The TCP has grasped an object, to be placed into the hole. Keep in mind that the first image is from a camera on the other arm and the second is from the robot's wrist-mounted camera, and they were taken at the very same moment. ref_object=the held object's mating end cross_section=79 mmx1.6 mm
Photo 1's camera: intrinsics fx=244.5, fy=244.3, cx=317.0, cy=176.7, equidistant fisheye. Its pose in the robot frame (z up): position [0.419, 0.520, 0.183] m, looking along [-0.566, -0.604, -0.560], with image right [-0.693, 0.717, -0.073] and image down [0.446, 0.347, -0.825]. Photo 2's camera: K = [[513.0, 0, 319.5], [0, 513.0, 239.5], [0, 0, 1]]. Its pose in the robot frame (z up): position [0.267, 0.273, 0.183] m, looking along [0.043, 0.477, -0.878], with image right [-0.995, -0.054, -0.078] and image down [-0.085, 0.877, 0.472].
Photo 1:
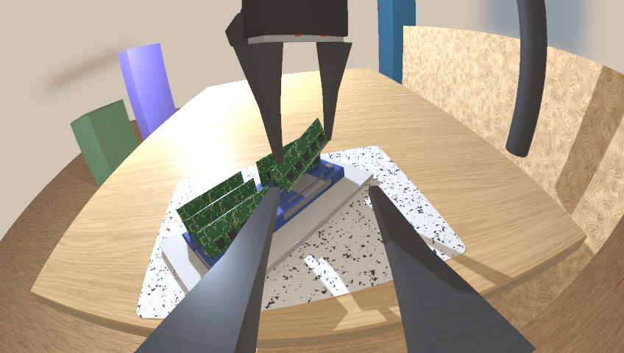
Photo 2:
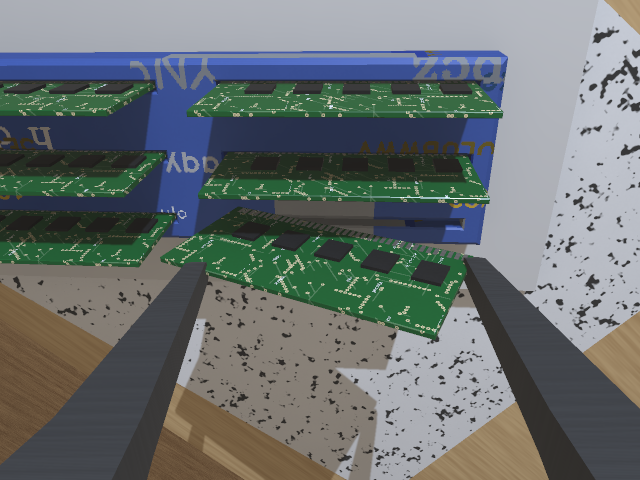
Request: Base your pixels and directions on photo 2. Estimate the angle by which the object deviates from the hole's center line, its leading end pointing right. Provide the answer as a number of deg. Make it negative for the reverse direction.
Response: 22
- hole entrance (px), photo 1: [313, 182]
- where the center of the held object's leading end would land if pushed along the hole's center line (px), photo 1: [309, 180]
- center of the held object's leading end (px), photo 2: [344, 230]
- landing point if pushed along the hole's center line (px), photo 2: [346, 205]
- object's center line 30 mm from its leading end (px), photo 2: [297, 277]
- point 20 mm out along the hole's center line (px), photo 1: [312, 167]
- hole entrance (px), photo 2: [344, 221]
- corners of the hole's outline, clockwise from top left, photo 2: [230, 215], [463, 219], [461, 228], [231, 223]
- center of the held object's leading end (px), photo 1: [308, 166]

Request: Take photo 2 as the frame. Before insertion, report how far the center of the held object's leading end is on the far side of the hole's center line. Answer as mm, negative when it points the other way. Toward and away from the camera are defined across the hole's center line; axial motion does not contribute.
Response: -6.2

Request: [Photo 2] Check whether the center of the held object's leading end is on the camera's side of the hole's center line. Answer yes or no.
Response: yes
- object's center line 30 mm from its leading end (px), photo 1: [298, 148]
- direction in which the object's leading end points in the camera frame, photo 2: [0.45, -0.43, 0.78]

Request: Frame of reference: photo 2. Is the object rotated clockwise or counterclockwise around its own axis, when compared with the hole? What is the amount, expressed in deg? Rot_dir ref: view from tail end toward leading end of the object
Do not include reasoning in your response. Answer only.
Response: 0°
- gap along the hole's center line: 18.7 mm

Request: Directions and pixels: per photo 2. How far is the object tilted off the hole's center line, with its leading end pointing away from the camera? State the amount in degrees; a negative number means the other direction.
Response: -1

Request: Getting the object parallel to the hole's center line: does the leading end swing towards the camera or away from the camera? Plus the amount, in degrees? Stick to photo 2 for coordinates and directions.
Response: away, 1°
